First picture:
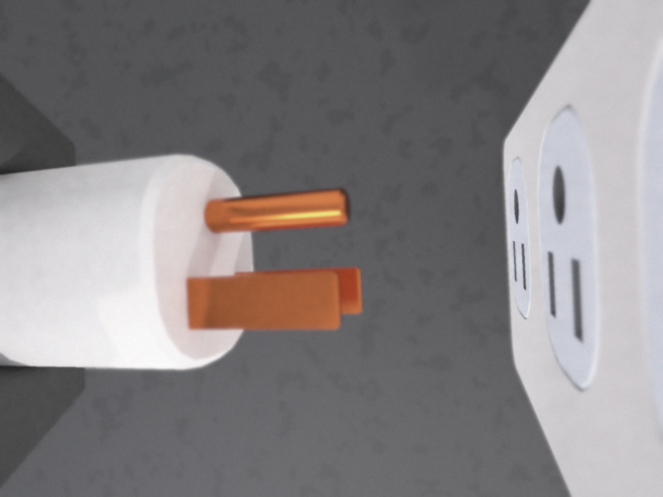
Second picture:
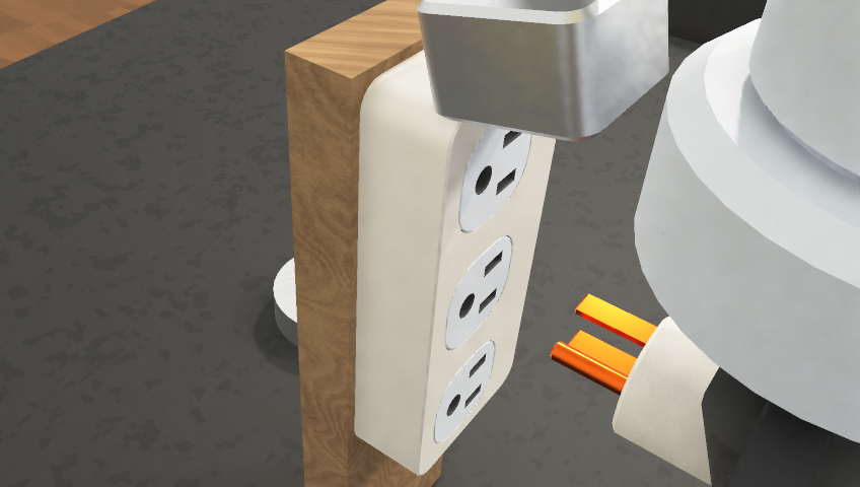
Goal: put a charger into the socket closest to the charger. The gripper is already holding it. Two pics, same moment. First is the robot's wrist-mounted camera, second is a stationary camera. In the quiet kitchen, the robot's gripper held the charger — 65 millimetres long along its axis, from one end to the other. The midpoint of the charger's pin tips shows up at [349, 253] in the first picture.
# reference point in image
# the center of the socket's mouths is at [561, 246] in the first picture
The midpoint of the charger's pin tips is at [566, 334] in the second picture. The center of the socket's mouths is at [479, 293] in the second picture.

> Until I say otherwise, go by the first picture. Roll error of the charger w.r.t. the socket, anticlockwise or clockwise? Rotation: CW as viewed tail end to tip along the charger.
anticlockwise
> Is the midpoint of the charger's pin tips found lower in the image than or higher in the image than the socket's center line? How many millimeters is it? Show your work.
Tip at [349, 253], socket at [561, 246]
Gap along the axis ≈ 24.5 mm
Pushed straight in, it lands at [564, 242]
Its miss has a component of 3.7 px toward the top of the picture
Scale that way ≈ 8.84 px/mm
Offset = 3.7 / 8.84 = 0.4 mm
Final answer: higher, 0.4 mm
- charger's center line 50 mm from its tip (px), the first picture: [29, 268]
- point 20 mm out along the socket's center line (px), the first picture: [387, 254]
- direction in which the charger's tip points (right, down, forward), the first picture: [0.97, -0.05, -0.26]
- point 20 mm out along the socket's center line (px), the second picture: [549, 329]
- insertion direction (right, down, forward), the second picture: [-0.82, -0.41, 0.41]
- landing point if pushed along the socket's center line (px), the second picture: [479, 289]
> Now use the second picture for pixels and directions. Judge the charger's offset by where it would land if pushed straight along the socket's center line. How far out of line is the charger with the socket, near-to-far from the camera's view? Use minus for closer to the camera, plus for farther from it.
-1.5 mm
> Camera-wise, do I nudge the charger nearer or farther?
farther
